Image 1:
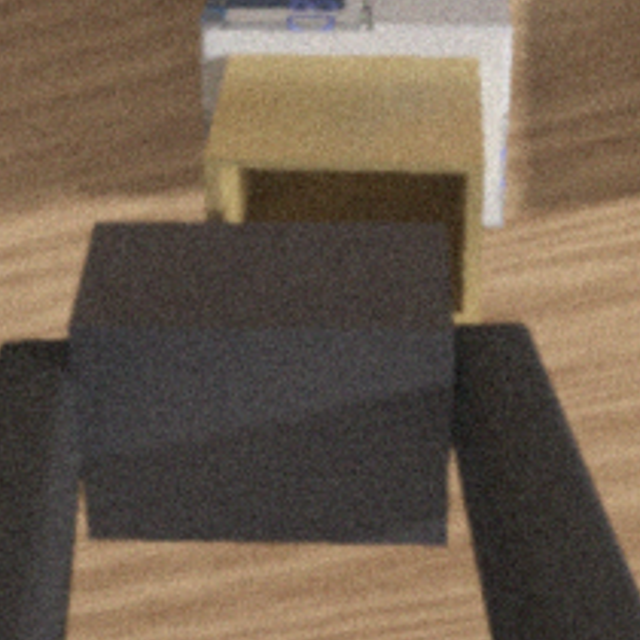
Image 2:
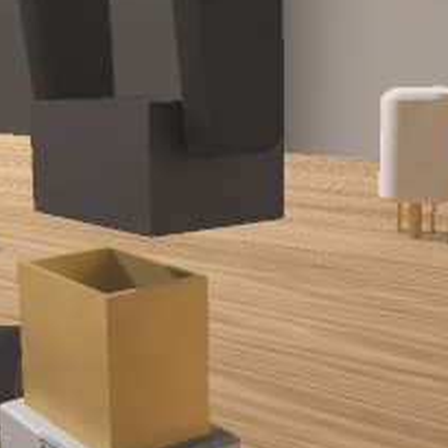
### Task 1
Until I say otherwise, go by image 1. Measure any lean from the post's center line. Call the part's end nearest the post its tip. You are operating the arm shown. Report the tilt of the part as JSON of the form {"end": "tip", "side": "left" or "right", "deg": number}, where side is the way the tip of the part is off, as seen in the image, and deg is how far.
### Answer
{"end": "tip", "side": "left", "deg": 2.4}

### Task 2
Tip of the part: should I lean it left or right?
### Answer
Right.

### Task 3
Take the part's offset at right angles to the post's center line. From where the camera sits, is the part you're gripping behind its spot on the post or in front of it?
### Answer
Behind

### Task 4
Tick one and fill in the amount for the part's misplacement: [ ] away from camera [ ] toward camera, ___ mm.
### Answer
Away from camera, 5 mm

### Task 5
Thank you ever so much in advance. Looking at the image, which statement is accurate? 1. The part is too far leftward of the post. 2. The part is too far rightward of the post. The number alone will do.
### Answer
1

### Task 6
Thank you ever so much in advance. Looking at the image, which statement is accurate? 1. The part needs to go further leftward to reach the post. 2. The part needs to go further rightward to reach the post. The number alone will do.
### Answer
2

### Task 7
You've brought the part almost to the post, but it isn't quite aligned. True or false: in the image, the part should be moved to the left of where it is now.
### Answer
False
